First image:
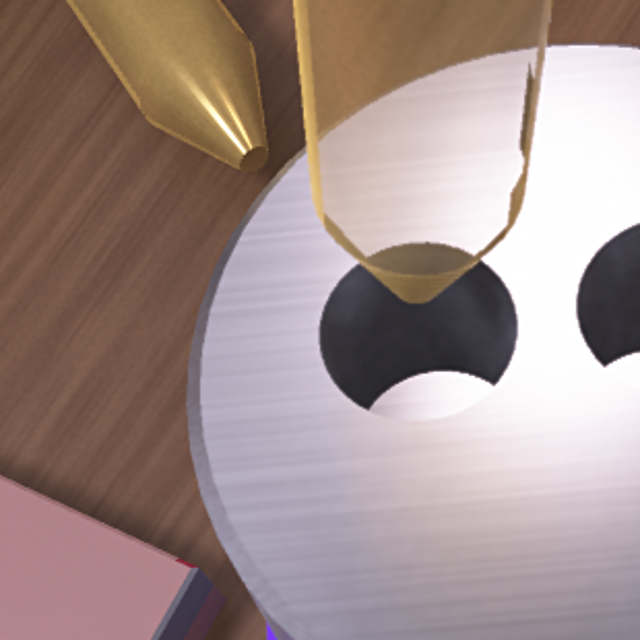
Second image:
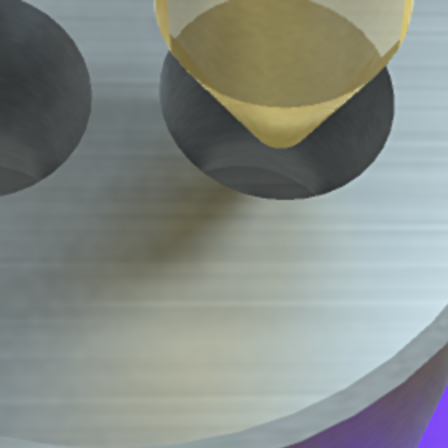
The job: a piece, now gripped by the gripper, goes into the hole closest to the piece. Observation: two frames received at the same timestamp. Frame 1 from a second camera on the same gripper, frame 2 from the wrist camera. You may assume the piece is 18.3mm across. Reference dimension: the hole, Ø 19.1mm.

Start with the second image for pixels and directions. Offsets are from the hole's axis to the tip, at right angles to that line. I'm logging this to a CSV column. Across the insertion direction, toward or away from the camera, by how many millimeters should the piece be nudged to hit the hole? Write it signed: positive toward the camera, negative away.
-3.8
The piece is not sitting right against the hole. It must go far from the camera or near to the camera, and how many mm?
Far from the camera, by 3.8 mm.
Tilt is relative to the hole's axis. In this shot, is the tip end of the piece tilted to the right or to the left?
It's tilted to the right.
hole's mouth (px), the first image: x=418, y=329
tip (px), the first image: x=416, y=282
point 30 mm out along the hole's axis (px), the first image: x=383, y=137
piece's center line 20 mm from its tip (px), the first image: x=419, y=154
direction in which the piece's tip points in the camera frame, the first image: [-0.01, 0.32, 0.95]
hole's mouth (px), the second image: x=277, y=95
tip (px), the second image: x=280, y=122
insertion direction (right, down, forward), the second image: [-0.11, 0.32, 0.94]
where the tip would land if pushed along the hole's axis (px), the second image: x=277, y=137
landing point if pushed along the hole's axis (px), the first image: x=418, y=293
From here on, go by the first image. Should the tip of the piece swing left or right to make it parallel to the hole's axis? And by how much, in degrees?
right, 5.8°
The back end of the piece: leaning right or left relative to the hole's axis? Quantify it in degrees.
right, 5.8°
